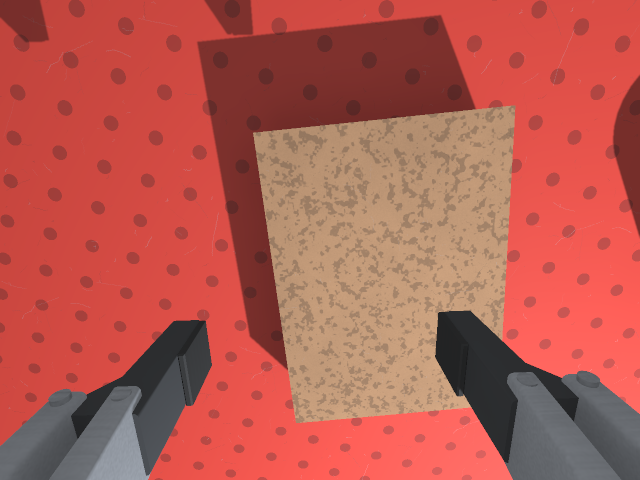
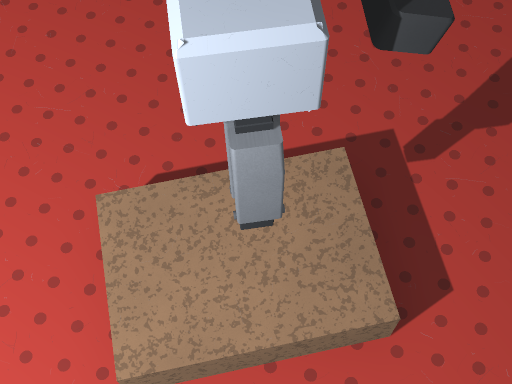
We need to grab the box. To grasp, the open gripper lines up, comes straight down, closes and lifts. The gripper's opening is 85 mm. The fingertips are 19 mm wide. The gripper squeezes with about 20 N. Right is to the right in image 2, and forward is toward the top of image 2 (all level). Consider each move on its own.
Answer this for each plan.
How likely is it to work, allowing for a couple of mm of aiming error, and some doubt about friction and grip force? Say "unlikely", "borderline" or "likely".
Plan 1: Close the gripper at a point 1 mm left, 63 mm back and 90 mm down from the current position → unlikely
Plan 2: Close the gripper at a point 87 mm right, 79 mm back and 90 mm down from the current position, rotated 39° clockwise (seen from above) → unlikely
